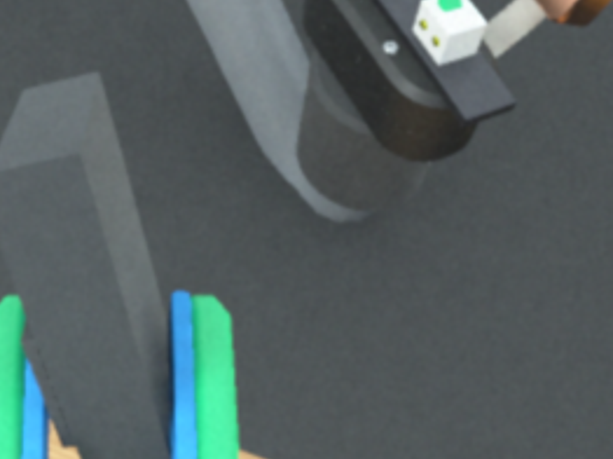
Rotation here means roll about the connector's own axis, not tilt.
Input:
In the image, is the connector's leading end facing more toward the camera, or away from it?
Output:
away
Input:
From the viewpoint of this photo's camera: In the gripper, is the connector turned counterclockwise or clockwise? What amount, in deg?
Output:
15° counterclockwise
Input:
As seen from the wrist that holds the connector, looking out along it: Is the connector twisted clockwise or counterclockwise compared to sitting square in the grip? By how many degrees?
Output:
15° counterclockwise
